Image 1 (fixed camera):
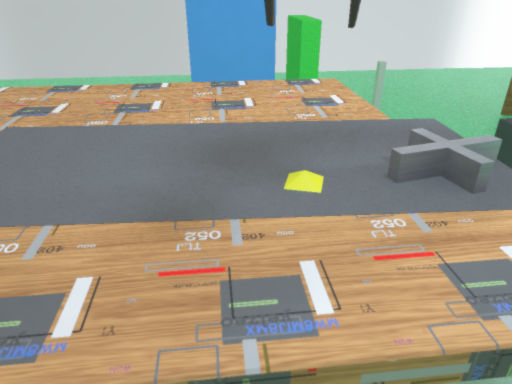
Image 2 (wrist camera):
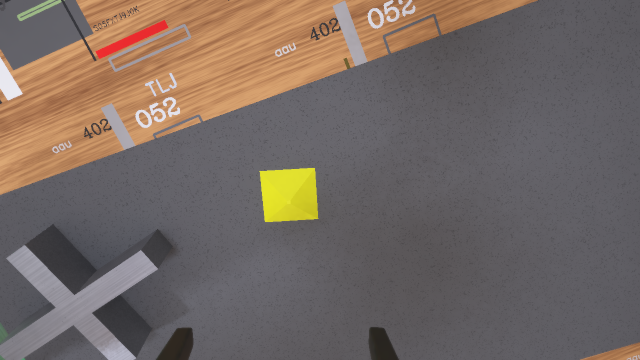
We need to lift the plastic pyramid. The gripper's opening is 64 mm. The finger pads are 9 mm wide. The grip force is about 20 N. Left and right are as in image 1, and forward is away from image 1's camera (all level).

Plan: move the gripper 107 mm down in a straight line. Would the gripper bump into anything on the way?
No
